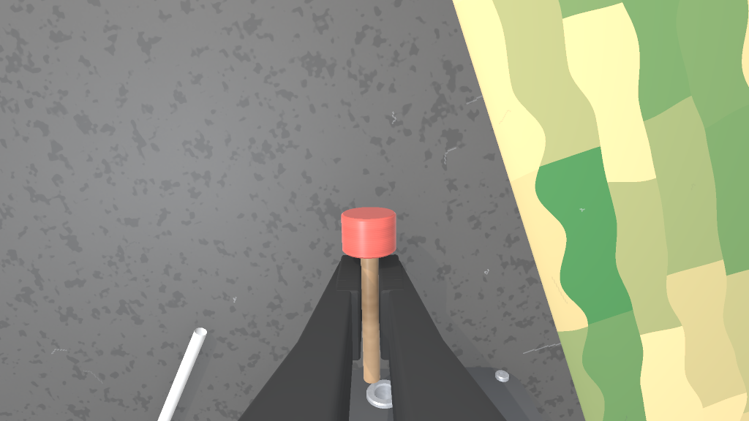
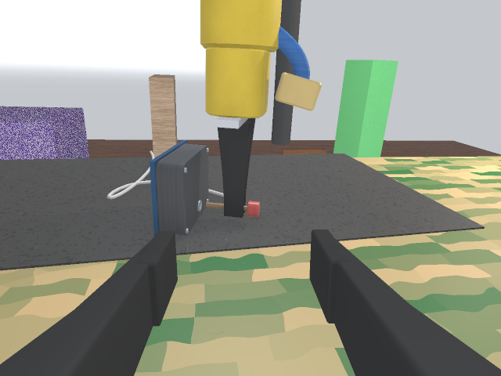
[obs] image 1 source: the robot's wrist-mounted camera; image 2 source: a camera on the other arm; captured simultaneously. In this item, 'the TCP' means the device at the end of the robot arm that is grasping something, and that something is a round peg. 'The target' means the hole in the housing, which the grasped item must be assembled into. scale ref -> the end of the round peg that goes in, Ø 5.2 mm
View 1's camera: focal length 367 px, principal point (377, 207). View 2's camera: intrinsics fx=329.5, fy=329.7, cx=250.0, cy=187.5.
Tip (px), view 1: (371, 377)
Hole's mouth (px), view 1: (384, 391)
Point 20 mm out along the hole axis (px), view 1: (384, 334)
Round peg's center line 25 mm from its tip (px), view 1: (370, 304)
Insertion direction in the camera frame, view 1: [0.00, 0.97, 0.22]
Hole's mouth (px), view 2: (200, 205)
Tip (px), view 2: (206, 204)
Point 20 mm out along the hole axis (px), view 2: (220, 207)
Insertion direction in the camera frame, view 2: [-0.99, -0.09, 0.11]
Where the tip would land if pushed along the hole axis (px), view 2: (201, 204)
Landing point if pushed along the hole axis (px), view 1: (372, 392)
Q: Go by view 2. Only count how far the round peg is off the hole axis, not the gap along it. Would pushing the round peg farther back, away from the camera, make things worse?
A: Yes
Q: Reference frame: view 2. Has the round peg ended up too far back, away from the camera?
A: Yes
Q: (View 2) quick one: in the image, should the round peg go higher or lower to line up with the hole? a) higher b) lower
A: b
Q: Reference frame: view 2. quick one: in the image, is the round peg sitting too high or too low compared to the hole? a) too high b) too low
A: a
